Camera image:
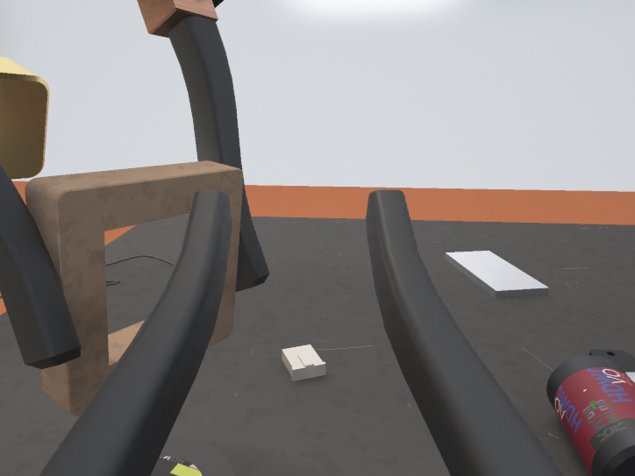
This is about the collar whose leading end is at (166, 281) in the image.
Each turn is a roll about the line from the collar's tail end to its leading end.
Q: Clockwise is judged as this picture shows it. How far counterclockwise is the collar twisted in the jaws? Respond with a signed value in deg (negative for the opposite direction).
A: 1.8

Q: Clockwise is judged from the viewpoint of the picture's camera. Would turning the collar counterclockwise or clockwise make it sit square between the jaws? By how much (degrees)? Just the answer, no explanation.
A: clockwise, 1.8°

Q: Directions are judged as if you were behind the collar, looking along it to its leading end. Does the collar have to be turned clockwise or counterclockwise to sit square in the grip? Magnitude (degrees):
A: counterclockwise, 1.8°
